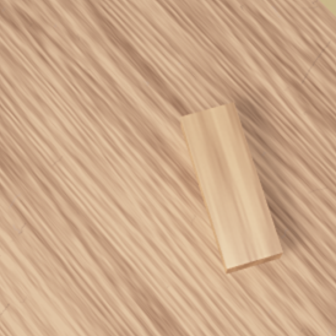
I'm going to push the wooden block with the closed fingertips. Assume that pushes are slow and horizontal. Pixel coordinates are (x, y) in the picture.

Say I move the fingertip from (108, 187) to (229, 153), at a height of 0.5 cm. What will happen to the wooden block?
It slides, and turns clockwise by about 35° (seen from above).
